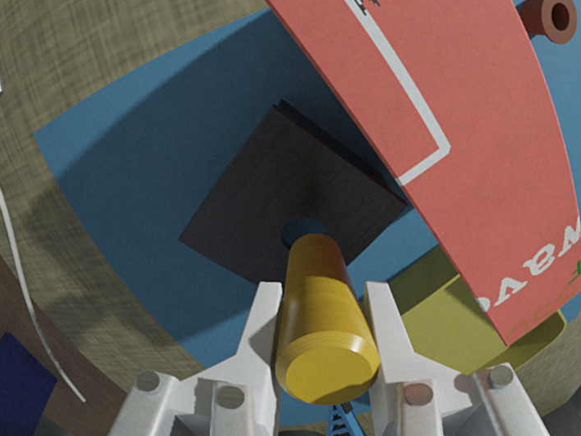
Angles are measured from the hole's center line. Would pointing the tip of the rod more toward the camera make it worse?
No
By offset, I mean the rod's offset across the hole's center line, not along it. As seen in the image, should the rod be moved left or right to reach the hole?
Left
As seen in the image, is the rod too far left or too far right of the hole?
Too far right
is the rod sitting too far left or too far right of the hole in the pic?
too far right
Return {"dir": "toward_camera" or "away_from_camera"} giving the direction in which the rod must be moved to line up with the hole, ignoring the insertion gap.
{"dir": "away_from_camera"}
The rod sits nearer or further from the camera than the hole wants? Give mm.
Nearer, 3.7 mm.
